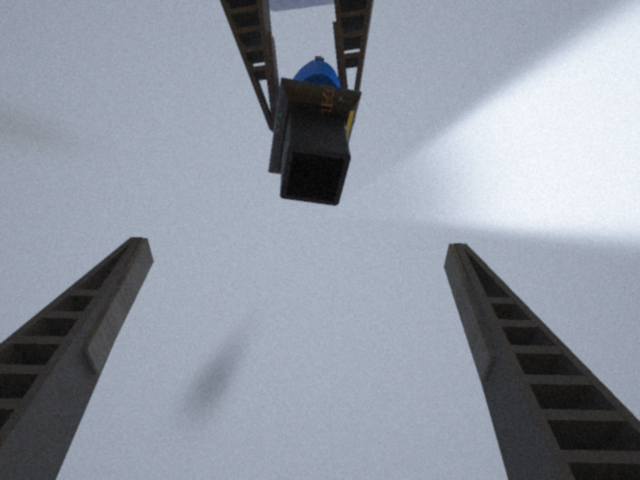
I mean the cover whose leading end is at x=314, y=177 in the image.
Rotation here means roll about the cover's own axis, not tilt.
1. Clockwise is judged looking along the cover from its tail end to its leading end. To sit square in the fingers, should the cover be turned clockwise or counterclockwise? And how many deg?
19° clockwise
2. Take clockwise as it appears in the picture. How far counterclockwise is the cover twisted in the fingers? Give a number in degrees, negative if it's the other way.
-19
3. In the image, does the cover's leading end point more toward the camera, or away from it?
toward
